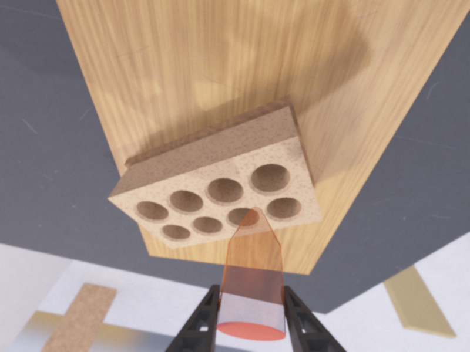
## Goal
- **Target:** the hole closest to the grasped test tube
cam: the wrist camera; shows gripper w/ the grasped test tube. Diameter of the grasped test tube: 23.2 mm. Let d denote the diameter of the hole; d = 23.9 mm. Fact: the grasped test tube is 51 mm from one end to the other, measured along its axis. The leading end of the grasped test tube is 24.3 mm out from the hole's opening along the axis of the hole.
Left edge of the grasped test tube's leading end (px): (250, 210)
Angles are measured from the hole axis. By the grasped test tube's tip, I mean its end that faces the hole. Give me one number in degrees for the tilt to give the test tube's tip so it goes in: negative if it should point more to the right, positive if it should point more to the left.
+2.9°
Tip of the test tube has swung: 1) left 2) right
2
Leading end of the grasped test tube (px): (256, 210)
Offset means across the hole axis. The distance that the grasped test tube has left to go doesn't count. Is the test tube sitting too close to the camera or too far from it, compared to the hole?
Too close
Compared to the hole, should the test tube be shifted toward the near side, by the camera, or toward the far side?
Toward the far side, 3.3 mm.
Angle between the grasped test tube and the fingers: 28.9°
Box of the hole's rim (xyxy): [250, 165, 290, 194]
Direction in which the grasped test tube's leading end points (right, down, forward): [0.11, -0.66, 0.74]
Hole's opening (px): (270, 180)
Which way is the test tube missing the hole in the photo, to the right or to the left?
It's missing it to the left.
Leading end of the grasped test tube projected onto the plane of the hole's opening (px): (255, 177)
